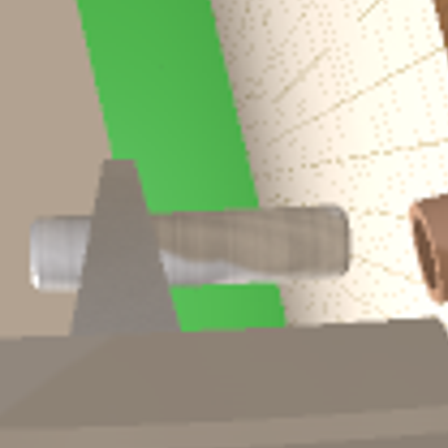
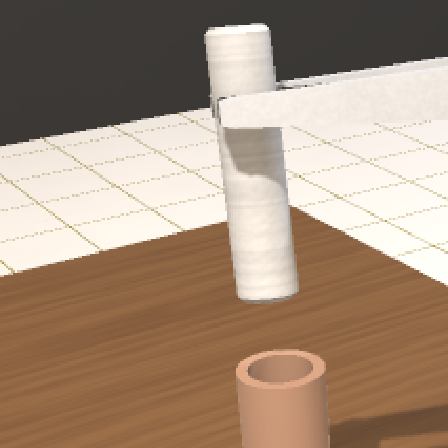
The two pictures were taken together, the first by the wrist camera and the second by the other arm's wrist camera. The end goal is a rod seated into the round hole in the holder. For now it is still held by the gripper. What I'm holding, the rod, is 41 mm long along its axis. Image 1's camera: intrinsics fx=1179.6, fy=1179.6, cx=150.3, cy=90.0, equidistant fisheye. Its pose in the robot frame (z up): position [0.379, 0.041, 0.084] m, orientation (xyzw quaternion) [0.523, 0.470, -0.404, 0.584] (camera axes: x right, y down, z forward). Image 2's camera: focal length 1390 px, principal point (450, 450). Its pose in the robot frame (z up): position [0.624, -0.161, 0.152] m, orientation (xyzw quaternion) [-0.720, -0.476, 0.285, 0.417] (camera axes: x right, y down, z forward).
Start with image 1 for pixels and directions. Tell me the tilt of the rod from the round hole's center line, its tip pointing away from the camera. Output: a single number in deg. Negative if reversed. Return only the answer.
+4

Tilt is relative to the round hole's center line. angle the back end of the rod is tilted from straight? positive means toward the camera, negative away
+4°

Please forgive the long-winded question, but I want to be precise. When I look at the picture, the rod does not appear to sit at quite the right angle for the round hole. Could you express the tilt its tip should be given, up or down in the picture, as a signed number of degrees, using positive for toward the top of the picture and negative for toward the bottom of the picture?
+11°

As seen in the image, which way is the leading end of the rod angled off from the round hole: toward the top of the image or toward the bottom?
bottom

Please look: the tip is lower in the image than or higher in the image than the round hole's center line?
Higher

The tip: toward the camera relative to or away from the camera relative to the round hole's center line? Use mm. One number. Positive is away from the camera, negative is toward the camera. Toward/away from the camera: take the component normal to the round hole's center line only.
-1.5

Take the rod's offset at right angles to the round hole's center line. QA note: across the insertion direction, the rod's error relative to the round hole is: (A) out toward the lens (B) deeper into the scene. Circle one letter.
A

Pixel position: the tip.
(345, 241)

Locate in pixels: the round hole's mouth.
(425, 253)

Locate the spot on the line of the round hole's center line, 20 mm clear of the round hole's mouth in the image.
(282, 289)

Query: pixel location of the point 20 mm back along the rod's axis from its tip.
(195, 248)

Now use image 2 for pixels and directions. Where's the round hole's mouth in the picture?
(280, 368)

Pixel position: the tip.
(268, 298)

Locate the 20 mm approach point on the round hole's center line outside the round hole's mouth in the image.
(271, 250)

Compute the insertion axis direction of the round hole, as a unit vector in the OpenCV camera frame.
[0.01, 0.87, 0.49]

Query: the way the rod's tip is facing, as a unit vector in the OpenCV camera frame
[0.08, 0.95, 0.31]

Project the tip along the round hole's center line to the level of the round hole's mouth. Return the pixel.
(273, 357)

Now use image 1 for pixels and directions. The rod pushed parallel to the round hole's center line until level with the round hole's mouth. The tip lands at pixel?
(419, 222)

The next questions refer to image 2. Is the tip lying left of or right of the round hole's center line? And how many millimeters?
0.9 mm left
